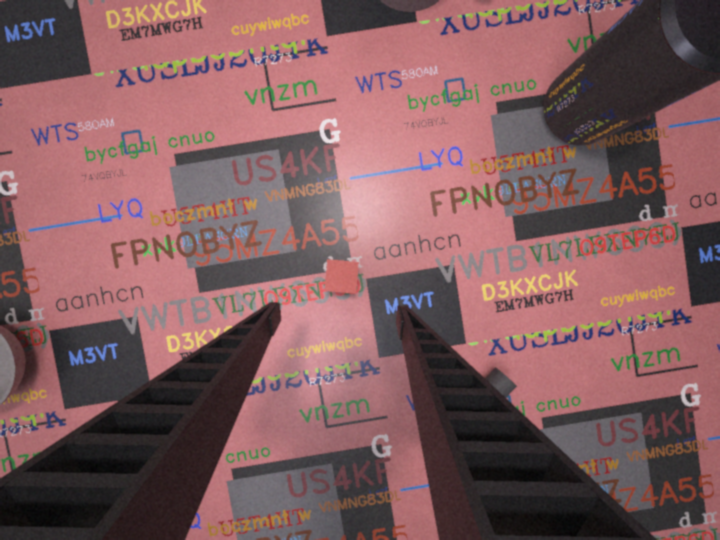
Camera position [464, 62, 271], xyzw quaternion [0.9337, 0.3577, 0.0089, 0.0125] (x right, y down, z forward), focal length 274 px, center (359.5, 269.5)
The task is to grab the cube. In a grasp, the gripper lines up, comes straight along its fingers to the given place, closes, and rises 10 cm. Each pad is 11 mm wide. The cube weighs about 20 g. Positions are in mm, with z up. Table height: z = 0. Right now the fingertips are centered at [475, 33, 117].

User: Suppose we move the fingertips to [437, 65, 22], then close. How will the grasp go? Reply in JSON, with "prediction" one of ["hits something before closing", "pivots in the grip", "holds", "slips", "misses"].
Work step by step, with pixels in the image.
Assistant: Open fingertips: [302, 238] and [374, 240]
Their height above the table: 22 mm
Way in: clear.
Between the pads: nothing. They close 9 mm to the side of it.
Answer: {"prediction": "misses"}

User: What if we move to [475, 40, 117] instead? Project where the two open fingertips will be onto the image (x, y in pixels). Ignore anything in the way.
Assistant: [289, 302] and [404, 305]

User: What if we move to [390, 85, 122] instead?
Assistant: [223, 136] and [345, 139]

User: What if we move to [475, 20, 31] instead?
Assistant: [298, 304] and [372, 306]

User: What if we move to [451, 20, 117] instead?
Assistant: [233, 299] and [349, 302]
